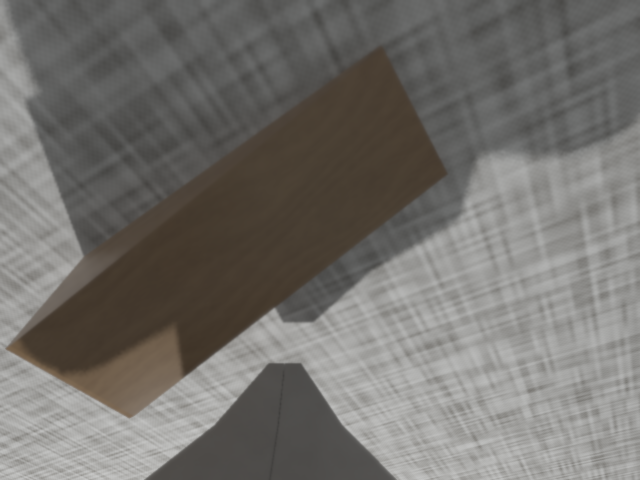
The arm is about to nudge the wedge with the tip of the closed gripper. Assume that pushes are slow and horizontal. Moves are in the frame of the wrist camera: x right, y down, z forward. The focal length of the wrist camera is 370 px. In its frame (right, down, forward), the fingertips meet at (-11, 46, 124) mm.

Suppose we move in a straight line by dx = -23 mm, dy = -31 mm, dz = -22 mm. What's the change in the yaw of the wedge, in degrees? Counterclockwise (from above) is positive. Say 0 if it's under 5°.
-24

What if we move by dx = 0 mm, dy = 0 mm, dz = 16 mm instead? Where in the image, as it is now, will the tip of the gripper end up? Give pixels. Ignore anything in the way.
(290, 361)

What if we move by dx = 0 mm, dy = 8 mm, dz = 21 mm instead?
(291, 378)

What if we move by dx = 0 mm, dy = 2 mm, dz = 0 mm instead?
(286, 383)

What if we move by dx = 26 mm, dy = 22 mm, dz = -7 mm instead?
(366, 454)
